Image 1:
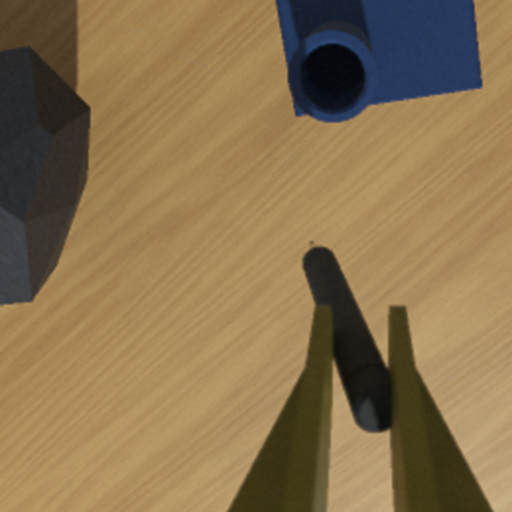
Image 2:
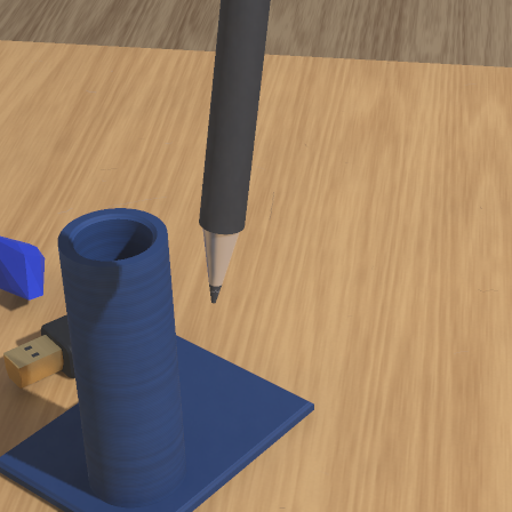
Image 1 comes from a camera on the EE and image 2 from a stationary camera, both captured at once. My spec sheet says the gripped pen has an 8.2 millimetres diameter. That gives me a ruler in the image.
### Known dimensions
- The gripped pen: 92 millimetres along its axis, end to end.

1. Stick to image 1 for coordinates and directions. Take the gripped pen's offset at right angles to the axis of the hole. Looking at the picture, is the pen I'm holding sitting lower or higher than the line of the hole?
lower

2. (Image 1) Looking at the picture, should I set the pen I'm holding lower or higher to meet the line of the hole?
higher

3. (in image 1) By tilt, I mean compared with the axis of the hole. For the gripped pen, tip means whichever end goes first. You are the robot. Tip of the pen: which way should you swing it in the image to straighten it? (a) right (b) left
a

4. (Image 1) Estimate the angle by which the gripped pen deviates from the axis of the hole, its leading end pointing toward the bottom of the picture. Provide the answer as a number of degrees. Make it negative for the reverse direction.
-1

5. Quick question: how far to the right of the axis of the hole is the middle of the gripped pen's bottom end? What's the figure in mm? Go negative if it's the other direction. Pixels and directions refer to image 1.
-6

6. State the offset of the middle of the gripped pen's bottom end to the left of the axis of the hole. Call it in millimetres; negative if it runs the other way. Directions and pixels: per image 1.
6

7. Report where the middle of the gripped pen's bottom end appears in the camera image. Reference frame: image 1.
(311, 242)

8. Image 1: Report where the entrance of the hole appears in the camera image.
(332, 77)

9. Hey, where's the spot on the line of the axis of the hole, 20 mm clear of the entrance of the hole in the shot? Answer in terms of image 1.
(330, 86)

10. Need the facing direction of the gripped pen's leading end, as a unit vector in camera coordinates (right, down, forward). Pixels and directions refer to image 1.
[-0.17, -0.33, 0.93]

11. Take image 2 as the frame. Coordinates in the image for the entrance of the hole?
(113, 236)

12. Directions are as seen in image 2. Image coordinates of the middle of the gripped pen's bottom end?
(213, 302)

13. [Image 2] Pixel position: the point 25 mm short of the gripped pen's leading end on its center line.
(226, 181)

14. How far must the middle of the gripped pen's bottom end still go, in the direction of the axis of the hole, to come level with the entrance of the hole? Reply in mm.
7 mm

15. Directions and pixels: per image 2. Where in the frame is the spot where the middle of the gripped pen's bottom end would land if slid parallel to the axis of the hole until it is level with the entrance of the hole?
(215, 332)

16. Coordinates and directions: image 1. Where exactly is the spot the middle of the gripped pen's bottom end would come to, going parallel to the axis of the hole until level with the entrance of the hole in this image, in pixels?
(312, 235)
